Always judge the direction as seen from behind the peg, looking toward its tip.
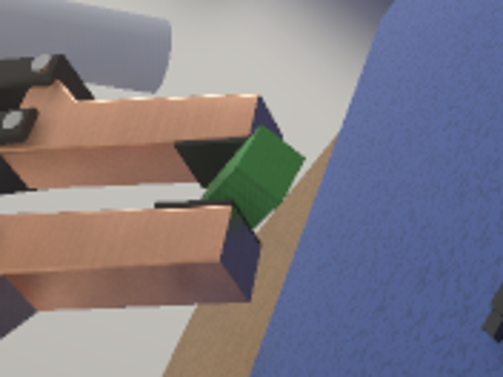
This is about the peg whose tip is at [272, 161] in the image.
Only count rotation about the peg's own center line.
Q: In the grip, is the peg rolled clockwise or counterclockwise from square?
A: counterclockwise
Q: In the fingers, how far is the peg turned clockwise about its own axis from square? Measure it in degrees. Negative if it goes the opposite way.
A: -16
